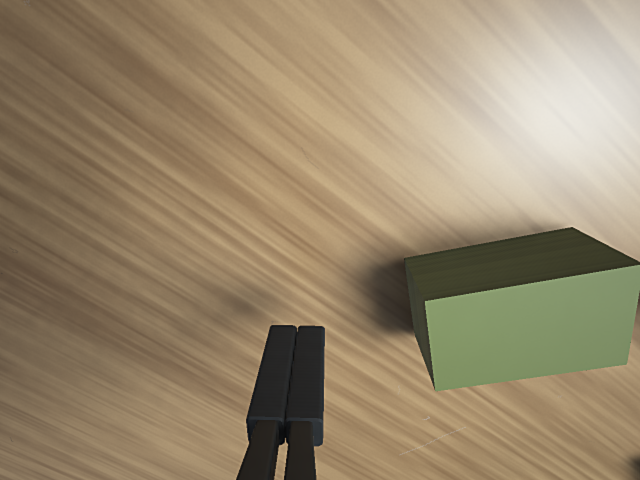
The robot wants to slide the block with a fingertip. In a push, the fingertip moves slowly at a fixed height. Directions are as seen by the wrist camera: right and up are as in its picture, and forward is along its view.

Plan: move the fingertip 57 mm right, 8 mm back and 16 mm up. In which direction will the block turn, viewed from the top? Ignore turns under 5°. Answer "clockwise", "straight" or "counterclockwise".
clockwise
